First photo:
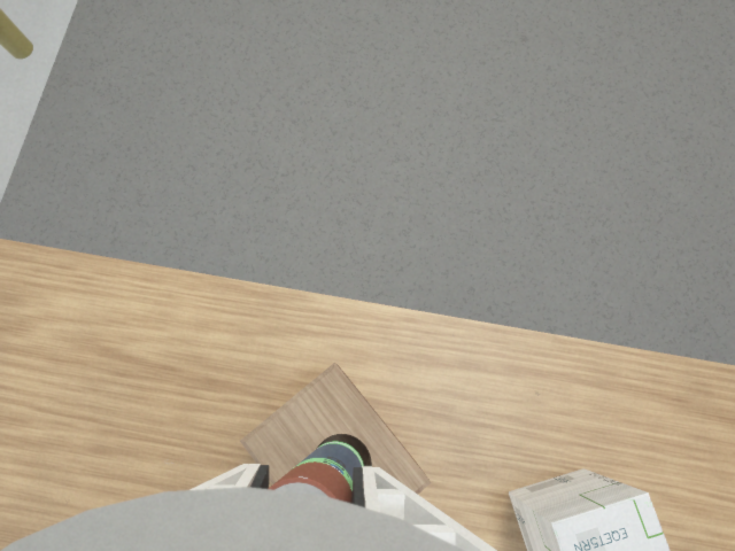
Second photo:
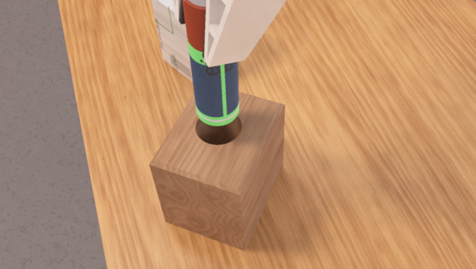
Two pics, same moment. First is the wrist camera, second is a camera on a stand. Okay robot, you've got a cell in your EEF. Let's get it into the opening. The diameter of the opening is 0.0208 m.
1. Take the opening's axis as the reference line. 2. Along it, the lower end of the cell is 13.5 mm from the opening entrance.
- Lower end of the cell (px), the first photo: (335, 471)
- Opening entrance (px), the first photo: (341, 465)
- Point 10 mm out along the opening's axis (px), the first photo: (340, 470)
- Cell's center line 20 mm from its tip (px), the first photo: (327, 483)
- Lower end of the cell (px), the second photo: (217, 109)
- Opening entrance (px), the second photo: (218, 126)
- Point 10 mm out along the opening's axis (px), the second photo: (217, 111)
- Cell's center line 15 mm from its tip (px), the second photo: (216, 86)
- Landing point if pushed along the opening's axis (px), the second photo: (219, 128)
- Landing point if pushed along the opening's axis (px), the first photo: (337, 464)
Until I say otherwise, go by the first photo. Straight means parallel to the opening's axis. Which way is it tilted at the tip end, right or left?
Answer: right
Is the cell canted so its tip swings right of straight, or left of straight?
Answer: Right
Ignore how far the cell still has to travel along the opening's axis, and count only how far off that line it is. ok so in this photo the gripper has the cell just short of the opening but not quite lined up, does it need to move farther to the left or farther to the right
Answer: farther to the right
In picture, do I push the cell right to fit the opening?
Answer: Yes
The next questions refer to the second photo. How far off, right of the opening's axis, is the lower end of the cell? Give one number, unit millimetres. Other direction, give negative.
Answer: 0.4
